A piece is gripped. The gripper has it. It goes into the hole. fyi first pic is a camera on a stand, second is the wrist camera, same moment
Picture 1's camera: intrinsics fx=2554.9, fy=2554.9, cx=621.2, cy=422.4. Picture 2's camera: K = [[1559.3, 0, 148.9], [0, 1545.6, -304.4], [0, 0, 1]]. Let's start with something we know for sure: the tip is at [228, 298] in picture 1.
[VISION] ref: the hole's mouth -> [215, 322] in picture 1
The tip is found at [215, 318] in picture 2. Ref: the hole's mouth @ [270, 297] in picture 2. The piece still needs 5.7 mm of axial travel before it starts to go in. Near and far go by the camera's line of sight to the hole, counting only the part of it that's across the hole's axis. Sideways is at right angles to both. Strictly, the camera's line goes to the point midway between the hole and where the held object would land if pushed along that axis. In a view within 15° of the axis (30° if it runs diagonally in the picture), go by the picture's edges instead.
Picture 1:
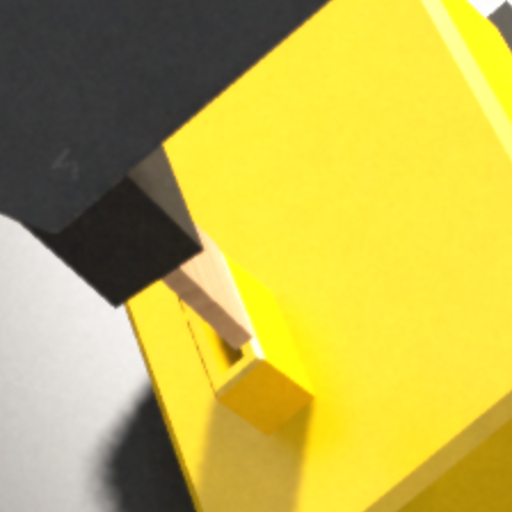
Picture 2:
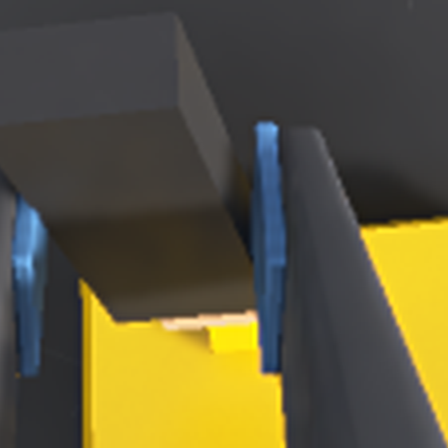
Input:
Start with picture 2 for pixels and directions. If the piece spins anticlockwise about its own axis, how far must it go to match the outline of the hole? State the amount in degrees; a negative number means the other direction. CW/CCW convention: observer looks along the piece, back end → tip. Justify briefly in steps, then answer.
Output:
Across its tip, its midline runs from [168, 321] to [262, 314]
Matched to the hole, that would run from [168, 323] to [262, 312]
So it's rolled about 2° clockwise
Answer: +2
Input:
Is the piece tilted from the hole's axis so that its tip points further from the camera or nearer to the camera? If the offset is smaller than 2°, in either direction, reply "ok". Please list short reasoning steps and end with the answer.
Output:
If it were straight, the piece would be seen about 25° from end-on
It's seen about 19° from end-on
Its back end leans 25 - 19 = 6° nearer to the camera, so its tip points further from the camera
Answer: further
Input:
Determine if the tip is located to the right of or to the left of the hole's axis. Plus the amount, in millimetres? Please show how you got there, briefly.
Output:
Tip at [215, 318], hole at [270, 297]
Gap along the axis ≈ 5.7 mm
Pushed straight in, it lands at [219, 340]
Its miss has a component of 56.8 px to the left
Scale that way ≈ 8.97 px/mm
Offset = 56.8 / 8.97 = 6.3 mm
Answer: 6.3 mm left
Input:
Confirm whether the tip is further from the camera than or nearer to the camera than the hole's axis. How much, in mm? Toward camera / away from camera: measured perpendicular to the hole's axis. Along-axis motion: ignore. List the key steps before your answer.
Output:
Picture 2: tip at [215, 318], hole at [270, 297]
Picture 1: tip at [228, 298], hole at [215, 322]
Let g be the gap along the axis, d the offset away from picture 2's camera, and s the offset to the right in picture 2
s ≈ -6.3 mm
In picture 2 it looks -1.4 mm out along the axis: 0.42 g + 0.91 d + 0.04 s = -1.4
In picture 1 it looks 0.3 mm out along the axis: 0.81 g + 0.16 d + 0.57 s = 0.3
Solving: g = 5.6 mm, d = -3.8 mm
Answer: 3.8 mm nearer
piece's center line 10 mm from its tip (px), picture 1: [158, 231]
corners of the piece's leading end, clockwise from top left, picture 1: [202, 260], [219, 249], [254, 337], [237, 349]
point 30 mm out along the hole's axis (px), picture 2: [251, 161]
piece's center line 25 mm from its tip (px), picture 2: [170, 238]
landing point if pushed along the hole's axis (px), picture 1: [274, 333]
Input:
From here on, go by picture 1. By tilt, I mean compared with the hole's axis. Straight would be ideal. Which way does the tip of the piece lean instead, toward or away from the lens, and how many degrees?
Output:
Away from the lens, 8°
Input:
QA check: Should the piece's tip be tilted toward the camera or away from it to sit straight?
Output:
The tip should be tilted 8° toward the camera.
